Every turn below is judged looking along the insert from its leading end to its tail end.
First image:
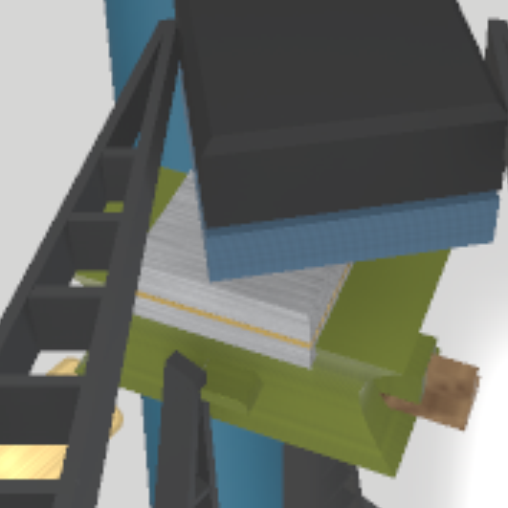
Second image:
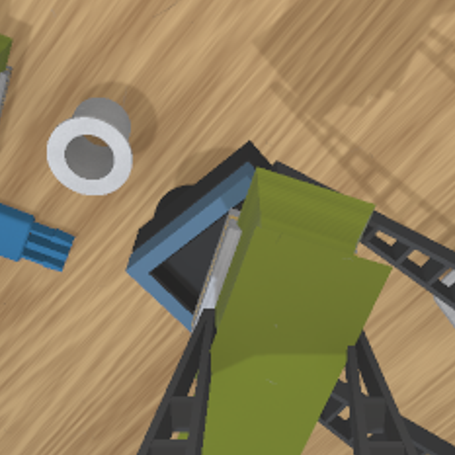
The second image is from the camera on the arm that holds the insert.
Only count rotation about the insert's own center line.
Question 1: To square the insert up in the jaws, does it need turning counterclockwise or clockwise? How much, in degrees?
19 deg clockwise
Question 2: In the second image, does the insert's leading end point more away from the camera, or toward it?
Away
